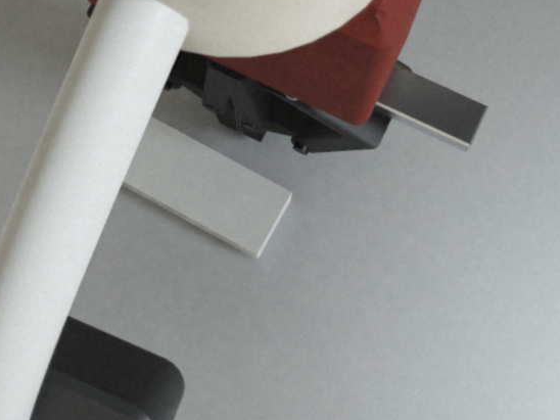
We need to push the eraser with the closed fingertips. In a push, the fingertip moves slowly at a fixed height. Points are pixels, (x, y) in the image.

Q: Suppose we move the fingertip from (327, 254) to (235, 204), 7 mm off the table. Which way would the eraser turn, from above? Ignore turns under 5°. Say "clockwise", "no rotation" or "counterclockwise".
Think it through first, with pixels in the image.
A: In the image, it goes mostly left.
The center of mass is at (197, 184).
The push's line passes through the center of mass.
Pushing left, through the center of mass, slides it with almost no turn.
Answer: no rotation
